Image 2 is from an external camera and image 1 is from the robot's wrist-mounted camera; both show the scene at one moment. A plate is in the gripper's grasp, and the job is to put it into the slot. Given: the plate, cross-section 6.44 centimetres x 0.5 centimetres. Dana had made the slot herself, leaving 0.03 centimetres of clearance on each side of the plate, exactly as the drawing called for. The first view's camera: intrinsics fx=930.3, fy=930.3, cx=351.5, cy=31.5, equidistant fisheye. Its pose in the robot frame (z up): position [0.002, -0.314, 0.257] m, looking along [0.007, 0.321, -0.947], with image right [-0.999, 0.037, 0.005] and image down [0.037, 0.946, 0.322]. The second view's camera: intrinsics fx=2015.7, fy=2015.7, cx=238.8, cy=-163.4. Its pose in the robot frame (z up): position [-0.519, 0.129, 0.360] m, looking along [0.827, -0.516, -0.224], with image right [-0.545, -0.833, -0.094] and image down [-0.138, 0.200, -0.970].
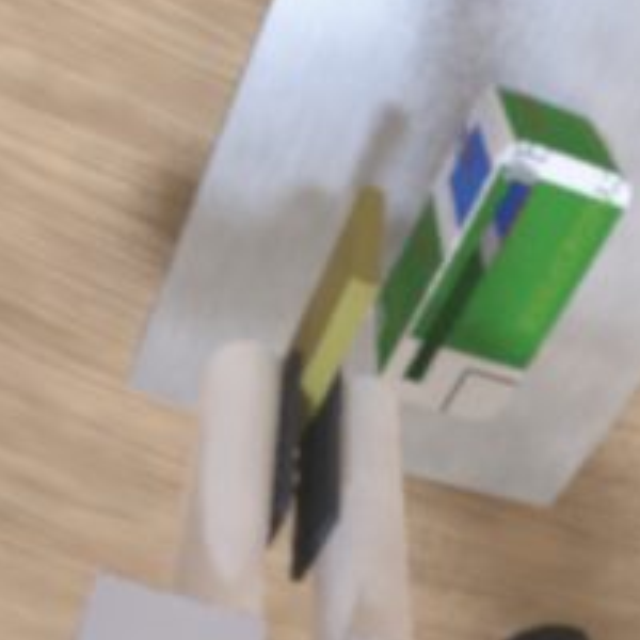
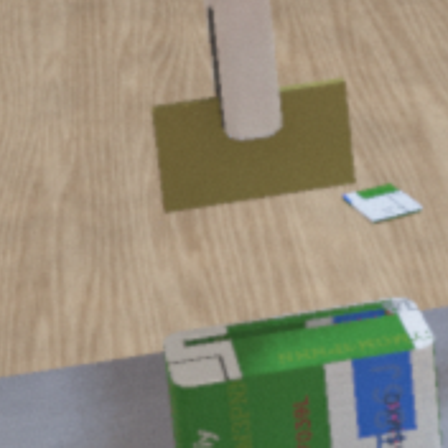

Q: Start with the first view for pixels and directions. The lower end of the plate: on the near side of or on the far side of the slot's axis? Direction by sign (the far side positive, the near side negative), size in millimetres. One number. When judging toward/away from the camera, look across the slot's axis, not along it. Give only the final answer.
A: -18.1
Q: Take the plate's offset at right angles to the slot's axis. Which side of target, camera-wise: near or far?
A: Near.
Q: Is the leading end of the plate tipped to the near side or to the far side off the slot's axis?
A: Far side
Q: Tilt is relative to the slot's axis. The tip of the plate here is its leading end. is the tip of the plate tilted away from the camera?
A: yes
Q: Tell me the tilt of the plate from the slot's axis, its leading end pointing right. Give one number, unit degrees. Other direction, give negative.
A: 4
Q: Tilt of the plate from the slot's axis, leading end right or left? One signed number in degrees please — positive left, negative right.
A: -4
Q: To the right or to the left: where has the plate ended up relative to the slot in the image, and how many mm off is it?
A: To the left, 33.7 mm
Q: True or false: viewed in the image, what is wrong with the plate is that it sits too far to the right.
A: False
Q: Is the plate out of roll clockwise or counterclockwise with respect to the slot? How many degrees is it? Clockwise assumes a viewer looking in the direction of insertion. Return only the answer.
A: Counterclockwise, 1 deg
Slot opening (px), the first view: [463, 290]
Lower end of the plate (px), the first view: [317, 309]
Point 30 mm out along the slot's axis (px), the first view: [477, 366]
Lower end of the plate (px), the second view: [260, 196]
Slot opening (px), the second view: [286, 326]
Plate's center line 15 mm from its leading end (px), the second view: [255, 152]
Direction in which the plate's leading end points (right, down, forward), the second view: [0.11, 0.98, 0.15]
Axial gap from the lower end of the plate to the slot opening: 28.4 mm
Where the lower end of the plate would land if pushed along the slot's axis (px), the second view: [267, 275]
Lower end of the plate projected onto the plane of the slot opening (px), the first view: [320, 240]
